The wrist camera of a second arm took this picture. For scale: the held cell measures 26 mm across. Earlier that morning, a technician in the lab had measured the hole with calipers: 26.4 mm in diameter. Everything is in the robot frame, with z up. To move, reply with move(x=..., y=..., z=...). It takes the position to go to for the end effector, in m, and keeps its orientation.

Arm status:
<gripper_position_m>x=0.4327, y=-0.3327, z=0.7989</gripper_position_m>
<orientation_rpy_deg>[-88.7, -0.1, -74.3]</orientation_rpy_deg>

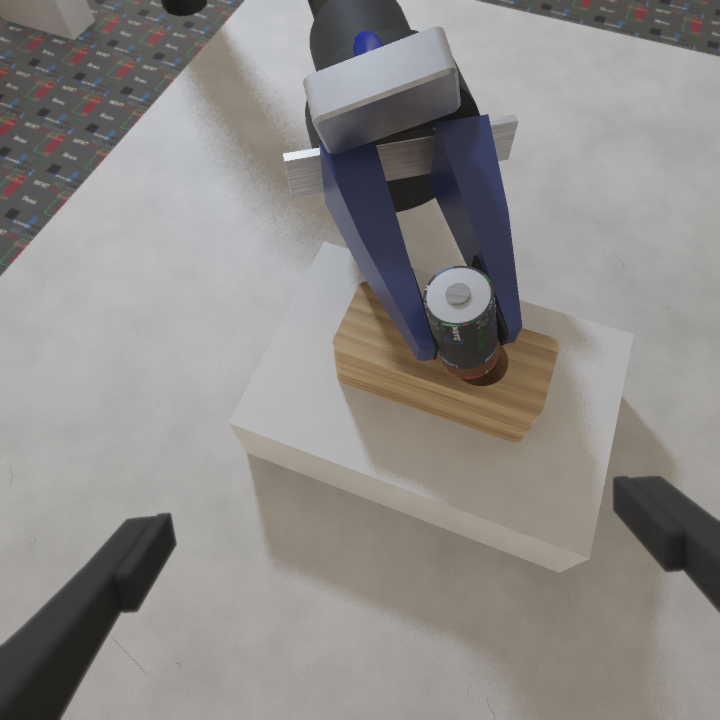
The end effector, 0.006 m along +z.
move(x=0.4327, y=-0.3327, z=0.8049)
